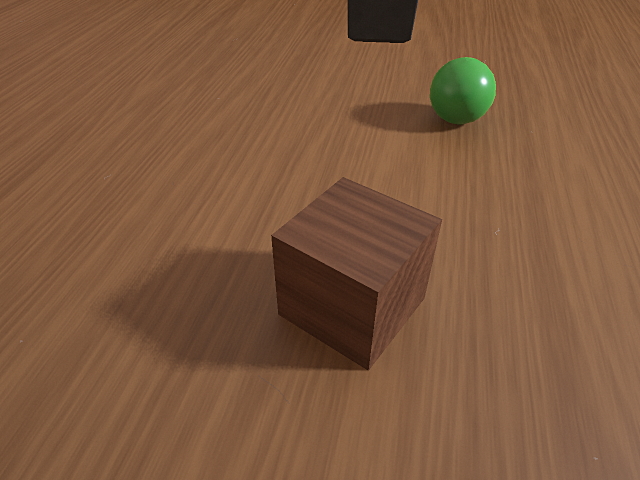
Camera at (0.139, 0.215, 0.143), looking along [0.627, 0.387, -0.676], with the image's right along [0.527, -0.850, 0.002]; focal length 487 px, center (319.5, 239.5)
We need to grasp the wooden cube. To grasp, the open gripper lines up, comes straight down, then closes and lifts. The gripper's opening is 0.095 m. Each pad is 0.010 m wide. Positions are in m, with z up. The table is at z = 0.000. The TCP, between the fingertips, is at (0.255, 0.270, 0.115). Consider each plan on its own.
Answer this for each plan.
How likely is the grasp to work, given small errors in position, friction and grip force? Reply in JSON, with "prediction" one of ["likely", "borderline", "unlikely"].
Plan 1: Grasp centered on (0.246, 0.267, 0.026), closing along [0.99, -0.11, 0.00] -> {"prediction": "likely"}
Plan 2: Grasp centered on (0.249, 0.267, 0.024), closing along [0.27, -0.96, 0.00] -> {"prediction": "likely"}
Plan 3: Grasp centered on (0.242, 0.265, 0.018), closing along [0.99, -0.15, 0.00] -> {"prediction": "likely"}
